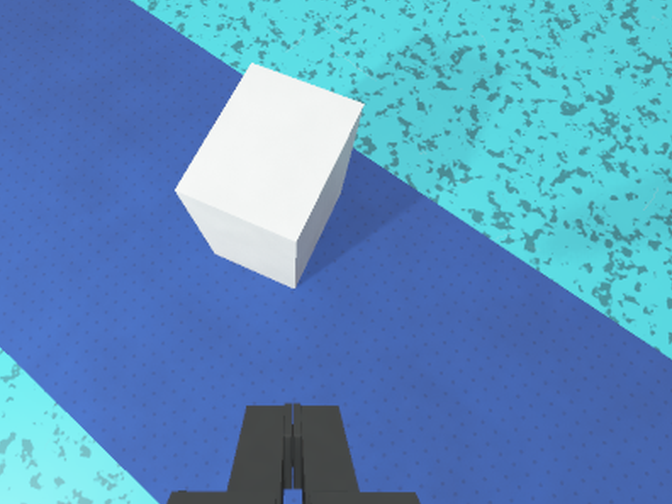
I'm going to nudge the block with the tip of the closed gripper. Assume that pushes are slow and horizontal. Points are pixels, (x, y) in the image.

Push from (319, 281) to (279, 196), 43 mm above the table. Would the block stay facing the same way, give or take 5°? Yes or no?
No
